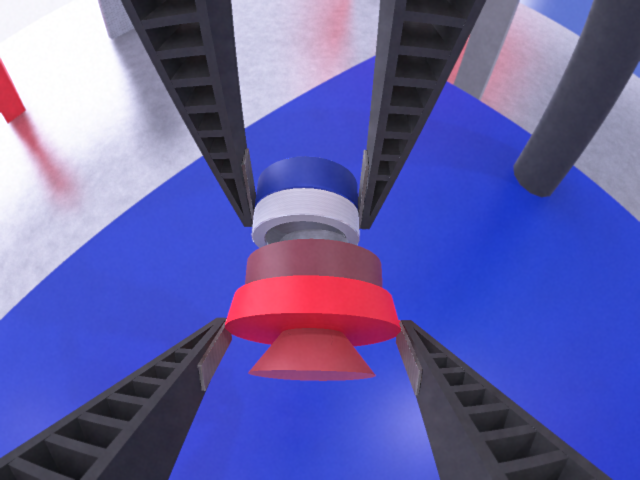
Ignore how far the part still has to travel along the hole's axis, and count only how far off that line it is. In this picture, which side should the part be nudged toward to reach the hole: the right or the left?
It should be nudged toward the left.
